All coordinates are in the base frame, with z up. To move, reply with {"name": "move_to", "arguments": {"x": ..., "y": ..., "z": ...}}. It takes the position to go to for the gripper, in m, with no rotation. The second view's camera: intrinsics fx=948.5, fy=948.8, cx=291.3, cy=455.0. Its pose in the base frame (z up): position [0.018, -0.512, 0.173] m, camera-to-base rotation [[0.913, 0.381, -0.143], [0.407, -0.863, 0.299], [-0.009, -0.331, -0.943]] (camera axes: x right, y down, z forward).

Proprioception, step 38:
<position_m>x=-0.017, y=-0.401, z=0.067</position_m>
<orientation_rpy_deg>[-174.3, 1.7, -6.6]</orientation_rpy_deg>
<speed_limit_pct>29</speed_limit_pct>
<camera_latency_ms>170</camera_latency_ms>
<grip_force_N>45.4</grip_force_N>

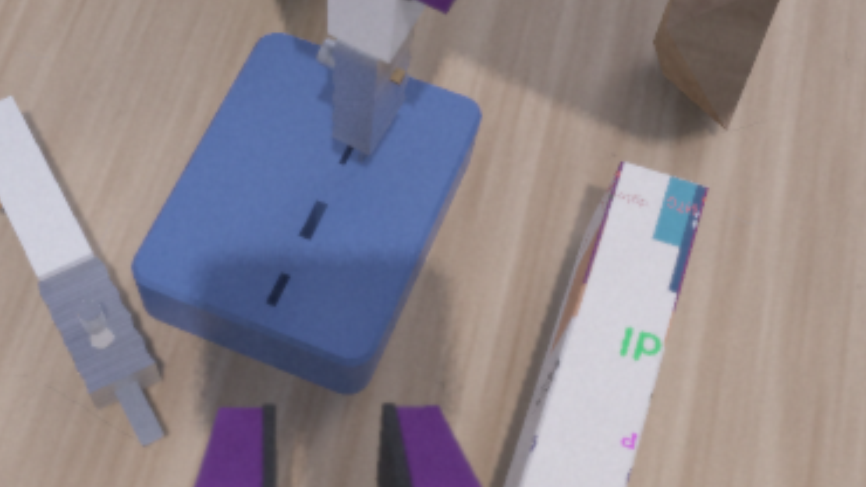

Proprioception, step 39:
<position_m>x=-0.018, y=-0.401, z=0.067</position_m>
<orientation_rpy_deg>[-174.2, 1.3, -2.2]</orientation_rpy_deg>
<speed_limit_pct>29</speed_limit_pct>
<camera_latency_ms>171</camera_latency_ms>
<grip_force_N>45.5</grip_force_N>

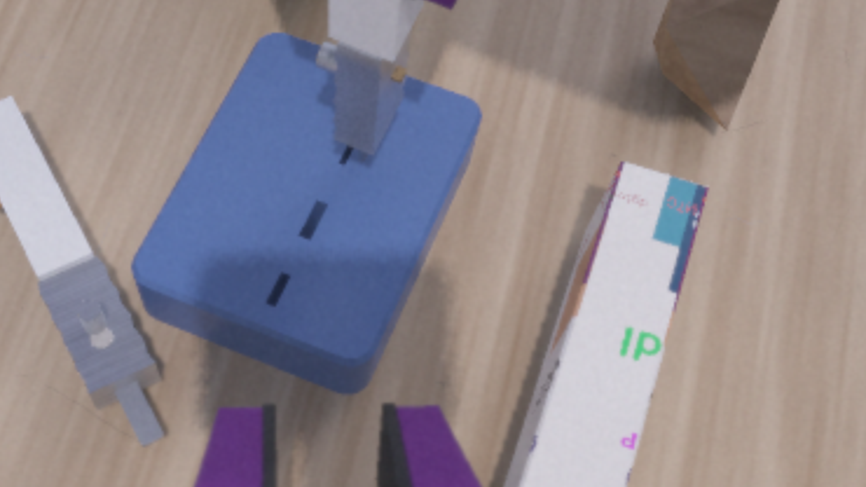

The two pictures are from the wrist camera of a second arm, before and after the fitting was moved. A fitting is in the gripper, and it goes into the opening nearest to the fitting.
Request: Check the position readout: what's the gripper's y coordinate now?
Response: -0.401 m
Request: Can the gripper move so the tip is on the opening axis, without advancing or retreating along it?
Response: {"name": "move_to", "arguments": {"x": -0.022, "y": -0.402, "z": 0.067}}
